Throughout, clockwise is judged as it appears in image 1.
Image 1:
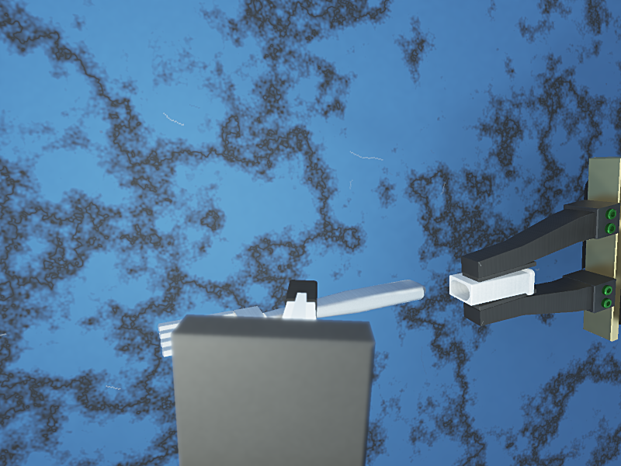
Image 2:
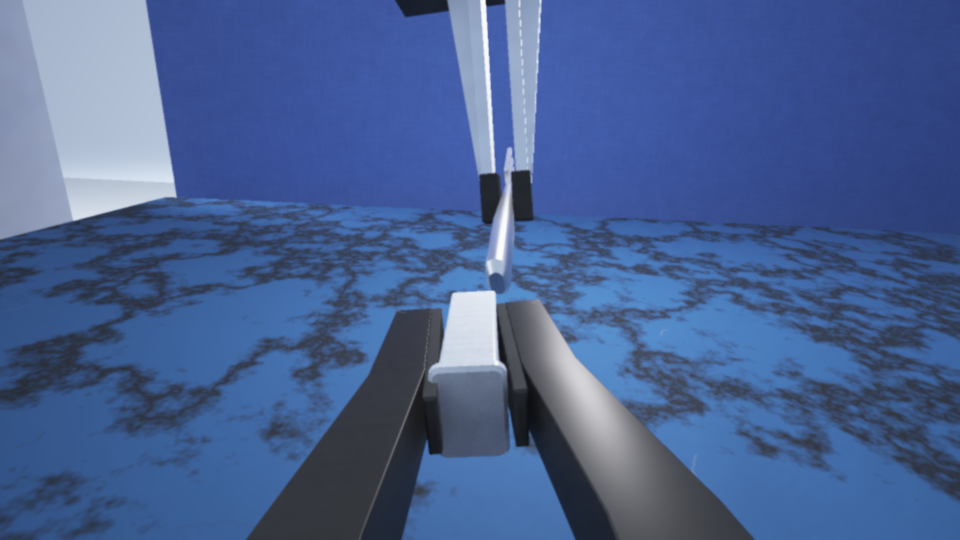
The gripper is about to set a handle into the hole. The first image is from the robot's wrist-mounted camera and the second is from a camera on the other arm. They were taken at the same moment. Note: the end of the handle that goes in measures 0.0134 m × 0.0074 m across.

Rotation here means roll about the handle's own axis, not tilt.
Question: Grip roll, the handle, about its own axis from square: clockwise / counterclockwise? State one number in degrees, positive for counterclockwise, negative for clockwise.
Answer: -3
